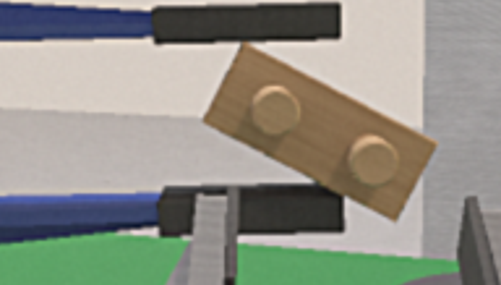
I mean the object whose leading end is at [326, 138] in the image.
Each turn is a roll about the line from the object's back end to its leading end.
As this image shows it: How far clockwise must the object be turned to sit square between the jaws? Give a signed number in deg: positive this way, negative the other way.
-29
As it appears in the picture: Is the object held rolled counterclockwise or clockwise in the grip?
Clockwise
